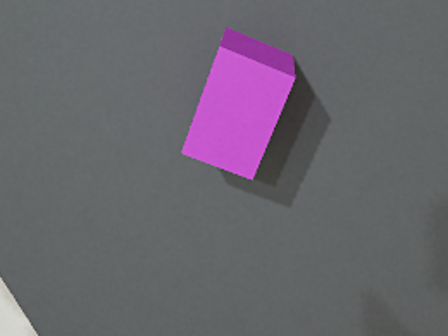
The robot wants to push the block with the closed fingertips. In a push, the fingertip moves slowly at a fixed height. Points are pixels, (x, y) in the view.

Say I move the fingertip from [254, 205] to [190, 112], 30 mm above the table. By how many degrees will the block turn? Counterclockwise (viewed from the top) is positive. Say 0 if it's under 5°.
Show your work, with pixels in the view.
In the view, it goes mostly up.
The center of mass is at [239, 102]. Projected to the push's height, it's at [237, 109].
The push's line passes left of the center of mass.
Pushing up, left of the center of mass, turns it clockwise.
Answer: -30
